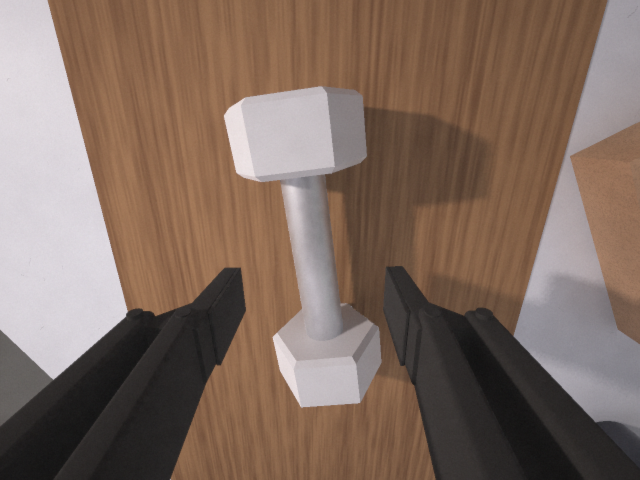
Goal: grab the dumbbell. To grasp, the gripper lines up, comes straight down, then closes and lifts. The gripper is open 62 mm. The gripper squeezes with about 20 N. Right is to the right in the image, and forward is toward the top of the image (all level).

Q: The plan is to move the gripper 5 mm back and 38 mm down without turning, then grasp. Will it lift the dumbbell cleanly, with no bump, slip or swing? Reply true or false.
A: false

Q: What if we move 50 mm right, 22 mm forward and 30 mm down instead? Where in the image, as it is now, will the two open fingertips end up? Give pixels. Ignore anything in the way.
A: [353, 223] and [476, 222]

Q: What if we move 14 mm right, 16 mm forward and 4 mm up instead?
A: [271, 260] and [423, 259]

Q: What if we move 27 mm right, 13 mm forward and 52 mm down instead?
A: [310, 227] and [415, 226]

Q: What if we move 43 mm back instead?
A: [251, 365] and [377, 365]

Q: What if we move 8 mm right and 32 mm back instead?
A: [266, 347] and [396, 348]

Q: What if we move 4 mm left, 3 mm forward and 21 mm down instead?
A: [246, 262] and [369, 261]

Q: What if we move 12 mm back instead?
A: [246, 312] and [382, 311]

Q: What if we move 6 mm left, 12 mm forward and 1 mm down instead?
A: [229, 263] and [372, 262]
